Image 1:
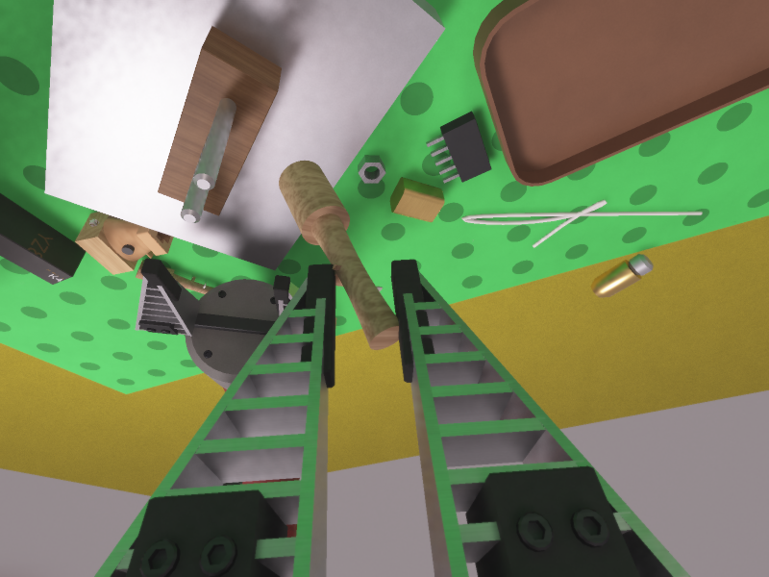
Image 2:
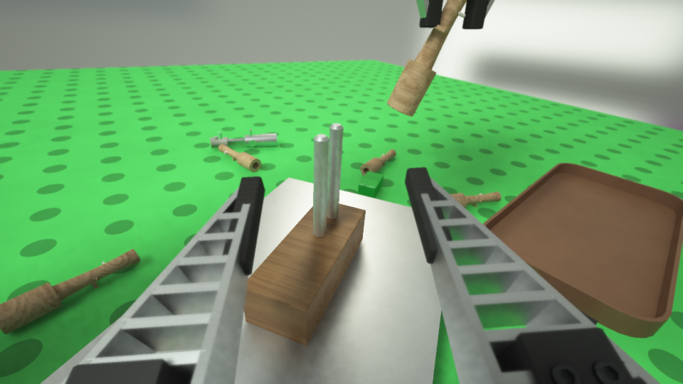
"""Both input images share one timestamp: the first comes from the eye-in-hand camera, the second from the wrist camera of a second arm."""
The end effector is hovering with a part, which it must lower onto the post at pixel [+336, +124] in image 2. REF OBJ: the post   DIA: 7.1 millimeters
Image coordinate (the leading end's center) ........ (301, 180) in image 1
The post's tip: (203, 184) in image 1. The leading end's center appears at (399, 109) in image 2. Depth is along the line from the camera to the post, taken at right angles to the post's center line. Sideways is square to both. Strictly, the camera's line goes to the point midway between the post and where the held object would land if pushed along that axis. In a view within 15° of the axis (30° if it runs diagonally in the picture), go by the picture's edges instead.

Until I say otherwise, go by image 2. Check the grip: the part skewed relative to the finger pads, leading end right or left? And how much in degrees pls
left, 21 degrees
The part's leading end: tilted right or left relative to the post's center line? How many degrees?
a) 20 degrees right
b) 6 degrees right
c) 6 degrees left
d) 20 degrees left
d
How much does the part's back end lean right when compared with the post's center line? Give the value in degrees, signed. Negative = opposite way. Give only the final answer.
20
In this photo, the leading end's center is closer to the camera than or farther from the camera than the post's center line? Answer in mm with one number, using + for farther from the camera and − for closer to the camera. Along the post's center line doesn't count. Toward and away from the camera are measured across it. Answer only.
16
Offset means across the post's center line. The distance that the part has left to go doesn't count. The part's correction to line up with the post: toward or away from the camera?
Toward
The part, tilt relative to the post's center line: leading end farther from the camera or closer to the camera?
closer
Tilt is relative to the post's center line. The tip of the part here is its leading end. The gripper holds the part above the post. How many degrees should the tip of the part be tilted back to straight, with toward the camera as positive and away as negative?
-5°
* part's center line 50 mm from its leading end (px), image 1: (360, 289)
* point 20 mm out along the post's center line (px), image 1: (191, 223)
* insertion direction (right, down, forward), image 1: [-0.08, -0.78, 0.61]
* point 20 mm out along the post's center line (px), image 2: (338, 83)
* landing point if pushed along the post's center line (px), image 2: (398, 121)
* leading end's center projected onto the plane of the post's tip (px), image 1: (301, 169)
